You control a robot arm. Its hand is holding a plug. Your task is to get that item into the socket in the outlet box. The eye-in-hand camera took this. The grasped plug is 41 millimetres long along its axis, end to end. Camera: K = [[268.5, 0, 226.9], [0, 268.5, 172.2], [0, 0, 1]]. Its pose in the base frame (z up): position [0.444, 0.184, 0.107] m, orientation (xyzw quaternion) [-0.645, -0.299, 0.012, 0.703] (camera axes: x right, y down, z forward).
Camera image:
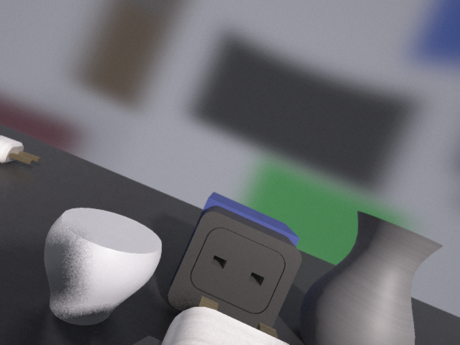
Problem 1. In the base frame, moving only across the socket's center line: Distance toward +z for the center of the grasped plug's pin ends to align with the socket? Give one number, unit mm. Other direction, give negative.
-1

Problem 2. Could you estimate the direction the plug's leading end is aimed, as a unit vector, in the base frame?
[-0.40, 0.91, 0.03]

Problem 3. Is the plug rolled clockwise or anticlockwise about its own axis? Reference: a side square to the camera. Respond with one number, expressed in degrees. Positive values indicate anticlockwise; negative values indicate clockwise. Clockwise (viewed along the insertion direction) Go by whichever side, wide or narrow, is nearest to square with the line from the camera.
-23

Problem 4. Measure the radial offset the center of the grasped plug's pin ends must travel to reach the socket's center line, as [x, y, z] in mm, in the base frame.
[1.7, 0.8, -1.3]
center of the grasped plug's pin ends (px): [236, 317]
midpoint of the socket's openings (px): [237, 270]
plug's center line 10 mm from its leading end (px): [236, 334]
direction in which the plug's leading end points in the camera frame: [0.05, -0.02, 1.00]
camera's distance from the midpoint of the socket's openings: 15.3 cm
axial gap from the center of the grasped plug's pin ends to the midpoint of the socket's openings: 49 mm
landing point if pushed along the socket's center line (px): [235, 267]
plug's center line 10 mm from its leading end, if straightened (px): [236, 334]
